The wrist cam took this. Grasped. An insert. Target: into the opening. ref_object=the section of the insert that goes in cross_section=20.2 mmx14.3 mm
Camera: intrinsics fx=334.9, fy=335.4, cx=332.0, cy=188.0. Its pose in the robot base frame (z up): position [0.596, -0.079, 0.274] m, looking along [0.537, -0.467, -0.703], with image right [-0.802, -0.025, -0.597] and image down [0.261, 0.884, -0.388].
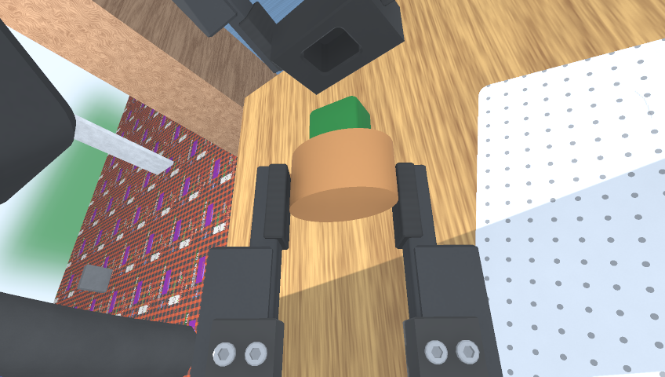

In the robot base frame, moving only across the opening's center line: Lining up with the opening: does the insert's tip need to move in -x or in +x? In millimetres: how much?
-x, 0.9 mm
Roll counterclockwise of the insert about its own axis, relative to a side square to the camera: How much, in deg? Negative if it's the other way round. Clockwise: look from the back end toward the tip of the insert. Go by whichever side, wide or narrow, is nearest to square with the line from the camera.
+29
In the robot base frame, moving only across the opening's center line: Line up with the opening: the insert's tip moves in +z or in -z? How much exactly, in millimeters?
+z, 6.4 mm
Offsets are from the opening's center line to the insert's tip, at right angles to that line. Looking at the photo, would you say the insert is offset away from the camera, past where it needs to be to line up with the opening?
Yes
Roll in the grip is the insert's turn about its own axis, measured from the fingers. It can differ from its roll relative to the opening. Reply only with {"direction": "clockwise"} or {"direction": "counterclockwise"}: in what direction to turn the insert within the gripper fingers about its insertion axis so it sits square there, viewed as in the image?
{"direction": "clockwise"}
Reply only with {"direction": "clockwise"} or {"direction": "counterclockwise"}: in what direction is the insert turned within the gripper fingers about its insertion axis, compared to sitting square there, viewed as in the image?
{"direction": "counterclockwise"}
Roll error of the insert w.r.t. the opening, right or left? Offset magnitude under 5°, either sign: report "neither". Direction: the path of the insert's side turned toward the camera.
Right
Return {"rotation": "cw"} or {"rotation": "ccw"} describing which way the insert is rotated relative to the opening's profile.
{"rotation": "cw"}
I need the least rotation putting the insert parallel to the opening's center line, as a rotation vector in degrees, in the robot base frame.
[0, 0, 0]
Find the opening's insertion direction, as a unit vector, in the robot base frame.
[0.00, -1.00, 0.06]
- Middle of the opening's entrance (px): (331, 53)
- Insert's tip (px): (339, 113)
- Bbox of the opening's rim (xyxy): [299, 26, 362, 75]
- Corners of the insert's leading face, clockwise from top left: (309, 112), (354, 94), (370, 115), (327, 130)
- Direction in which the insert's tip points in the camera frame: [-0.01, -0.90, 0.43]
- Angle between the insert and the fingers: 0°
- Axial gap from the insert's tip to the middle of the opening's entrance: 25.2 mm
